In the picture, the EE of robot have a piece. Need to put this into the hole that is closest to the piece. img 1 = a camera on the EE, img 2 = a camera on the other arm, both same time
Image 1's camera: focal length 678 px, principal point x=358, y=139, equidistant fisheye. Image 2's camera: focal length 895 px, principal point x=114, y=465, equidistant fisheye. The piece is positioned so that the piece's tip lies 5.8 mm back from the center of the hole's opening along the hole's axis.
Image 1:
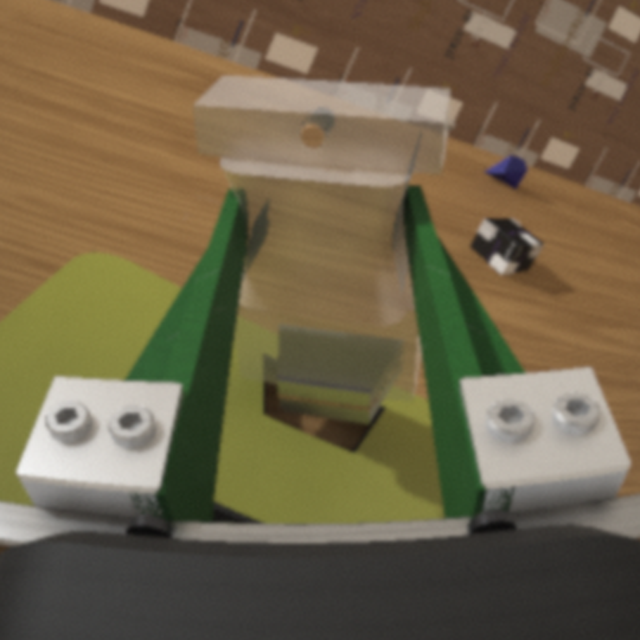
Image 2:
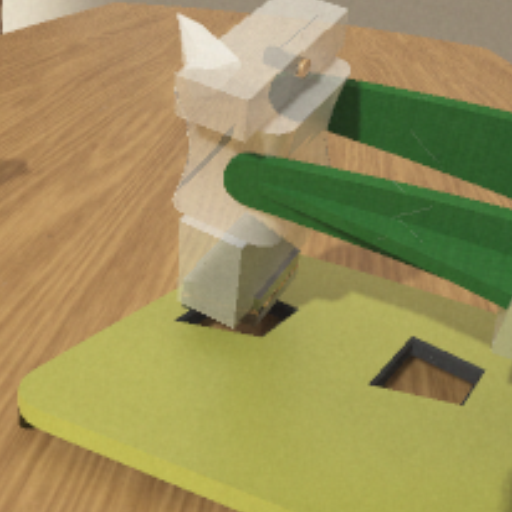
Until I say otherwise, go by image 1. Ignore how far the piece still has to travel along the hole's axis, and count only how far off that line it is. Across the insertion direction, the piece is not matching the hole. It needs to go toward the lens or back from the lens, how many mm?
Toward the lens, 1.6 mm.
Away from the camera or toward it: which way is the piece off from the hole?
away
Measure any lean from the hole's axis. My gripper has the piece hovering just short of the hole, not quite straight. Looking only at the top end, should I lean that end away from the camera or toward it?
Away from the camera.
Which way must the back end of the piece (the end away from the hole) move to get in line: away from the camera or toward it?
Away from the camera
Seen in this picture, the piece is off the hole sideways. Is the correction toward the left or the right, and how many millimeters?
Toward the left, 1.6 mm
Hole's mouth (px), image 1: x=317, y=406
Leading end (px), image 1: x=333, y=391
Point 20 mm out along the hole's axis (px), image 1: x=348, y=351
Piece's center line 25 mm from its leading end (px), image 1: x=330, y=317
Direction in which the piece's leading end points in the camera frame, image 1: [0.00, 0.90, 0.43]
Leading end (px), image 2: x=244, y=288
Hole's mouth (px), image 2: x=243, y=311
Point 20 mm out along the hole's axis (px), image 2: x=251, y=243
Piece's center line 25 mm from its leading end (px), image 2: x=251, y=222
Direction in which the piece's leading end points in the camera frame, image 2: [0.04, 0.53, 0.85]
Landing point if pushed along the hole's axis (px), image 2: x=242, y=307
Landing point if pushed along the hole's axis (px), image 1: x=324, y=406
